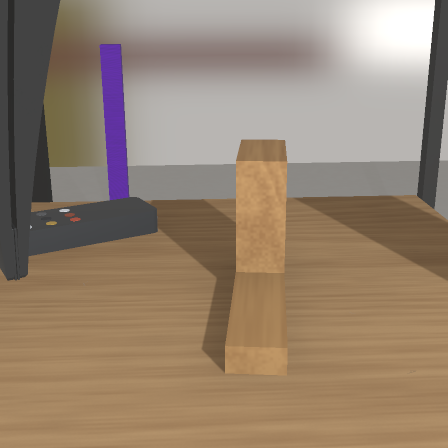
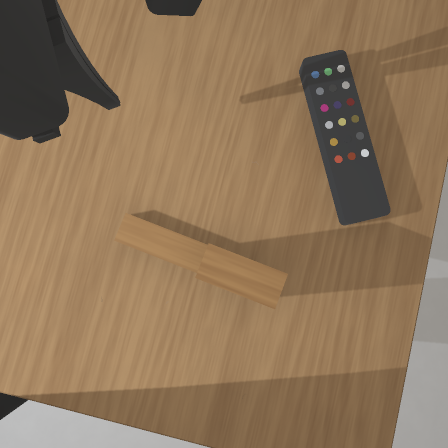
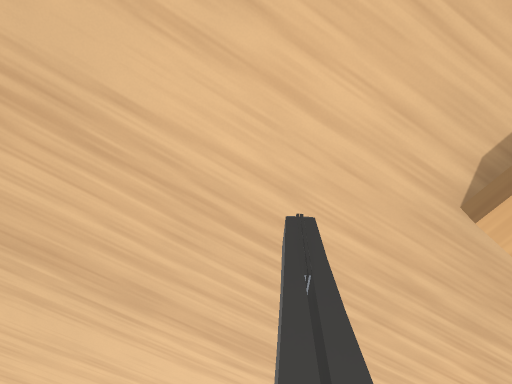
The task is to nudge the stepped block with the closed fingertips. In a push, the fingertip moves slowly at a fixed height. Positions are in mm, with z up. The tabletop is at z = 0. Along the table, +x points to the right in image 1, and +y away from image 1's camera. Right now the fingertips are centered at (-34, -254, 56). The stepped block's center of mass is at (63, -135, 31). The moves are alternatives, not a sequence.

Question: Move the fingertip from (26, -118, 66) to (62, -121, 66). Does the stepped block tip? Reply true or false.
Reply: true

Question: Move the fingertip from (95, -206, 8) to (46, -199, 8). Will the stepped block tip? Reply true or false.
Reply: false

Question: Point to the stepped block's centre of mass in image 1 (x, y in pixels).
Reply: (260, 230)
